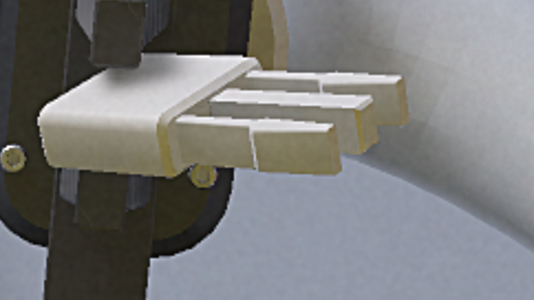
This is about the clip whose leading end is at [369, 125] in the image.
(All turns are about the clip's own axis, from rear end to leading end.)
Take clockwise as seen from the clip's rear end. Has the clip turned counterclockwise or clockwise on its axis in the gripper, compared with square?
Clockwise
